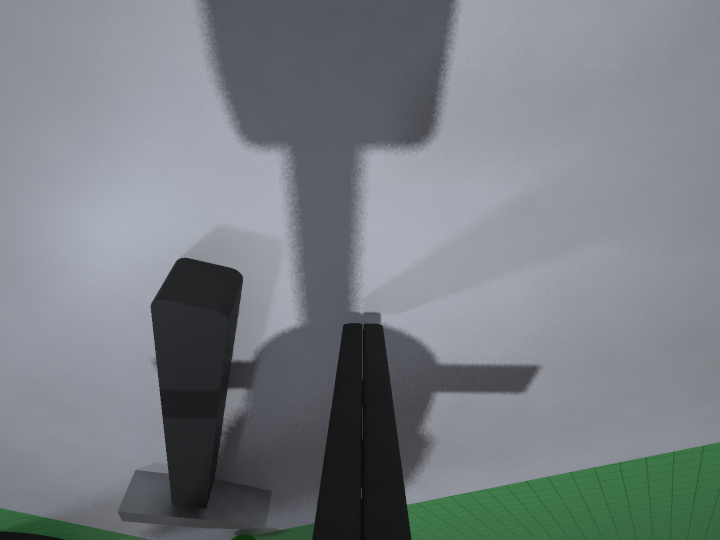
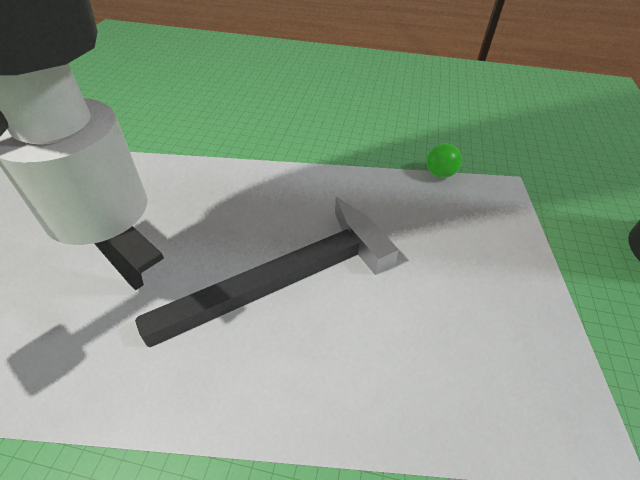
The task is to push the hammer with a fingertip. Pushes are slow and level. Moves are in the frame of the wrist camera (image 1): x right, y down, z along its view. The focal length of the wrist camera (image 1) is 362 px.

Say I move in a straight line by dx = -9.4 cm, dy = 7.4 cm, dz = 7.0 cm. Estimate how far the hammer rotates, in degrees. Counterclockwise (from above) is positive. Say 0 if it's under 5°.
21

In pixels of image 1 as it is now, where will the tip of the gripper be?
[178, 452]

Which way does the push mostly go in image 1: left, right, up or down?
left

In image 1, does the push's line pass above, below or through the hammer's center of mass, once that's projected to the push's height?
Above it
